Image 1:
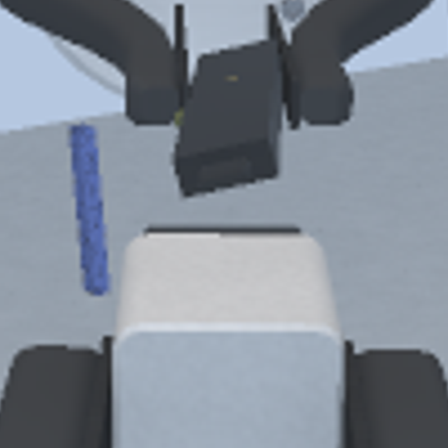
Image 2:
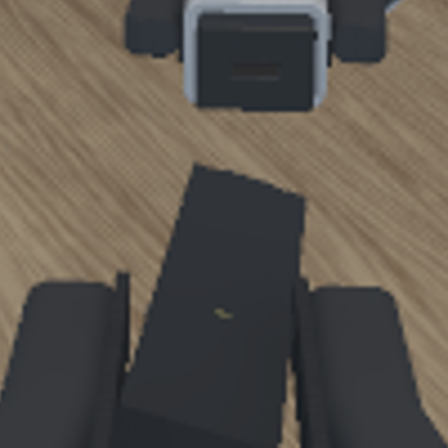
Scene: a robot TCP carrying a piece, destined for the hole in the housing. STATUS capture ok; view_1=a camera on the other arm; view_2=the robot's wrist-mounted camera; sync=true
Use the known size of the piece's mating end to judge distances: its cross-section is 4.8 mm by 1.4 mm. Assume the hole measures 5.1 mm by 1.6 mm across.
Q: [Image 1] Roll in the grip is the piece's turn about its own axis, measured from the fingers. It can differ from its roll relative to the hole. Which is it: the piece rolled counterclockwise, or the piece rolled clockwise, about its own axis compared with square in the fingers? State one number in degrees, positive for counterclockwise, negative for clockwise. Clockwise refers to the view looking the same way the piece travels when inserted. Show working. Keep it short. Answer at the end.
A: Across its tip, its midline runs from x=200, y=188 to x=246, y=177
Square in the fingers, that would run from x=199, y=182 to x=246, y=183
So it's rolled about 15° clockwise
Answer: -15
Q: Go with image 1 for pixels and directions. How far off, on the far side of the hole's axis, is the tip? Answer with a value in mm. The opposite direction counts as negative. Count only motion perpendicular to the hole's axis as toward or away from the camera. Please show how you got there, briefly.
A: Image 1: tip at x=223, y=183, hole at x=222, y=279
Image 2: tip at x=247, y=183, hole at x=255, y=70
Let g be the gap along the axis, d the offset away from image 1's camera, and s the offset to the right in image 1
s ≈ 0.5 mm
In image 1 it looks 9.7 mm out along the axis: 0.38 g - 0.93 d = 9.7
In image 2 it looks 10.3 mm out along the axis: 0.29 g + 0.95 d - 0.07 s = 10.3
Solving: g = 29.9 mm, d = 1.8 mm
Answer: +1.8
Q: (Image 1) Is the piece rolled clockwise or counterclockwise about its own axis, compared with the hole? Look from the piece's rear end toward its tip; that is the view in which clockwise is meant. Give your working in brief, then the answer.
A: Across its tip, its midline runs from x=200, y=188 to x=246, y=177
Matched to the hole, that would run from x=199, y=182 to x=246, y=183
So it's rolled about 15° clockwise
Answer: Clockwise
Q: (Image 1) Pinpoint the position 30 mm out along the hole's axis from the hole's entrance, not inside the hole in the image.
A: x=217, y=167
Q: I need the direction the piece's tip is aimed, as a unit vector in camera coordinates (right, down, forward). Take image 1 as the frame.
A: [-0.05, 0.29, -0.95]
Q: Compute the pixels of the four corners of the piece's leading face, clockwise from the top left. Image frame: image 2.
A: x=224, y=168, x=275, y=184, x=270, y=197, x=219, y=182
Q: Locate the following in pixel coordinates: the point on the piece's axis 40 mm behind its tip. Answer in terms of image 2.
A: x=203, y=392
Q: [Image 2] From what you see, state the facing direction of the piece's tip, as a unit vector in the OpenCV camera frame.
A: [0.09, -0.30, 0.95]
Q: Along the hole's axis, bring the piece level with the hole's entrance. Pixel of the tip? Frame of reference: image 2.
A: x=249, y=84
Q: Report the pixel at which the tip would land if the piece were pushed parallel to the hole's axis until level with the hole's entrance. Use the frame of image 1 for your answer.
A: x=229, y=297
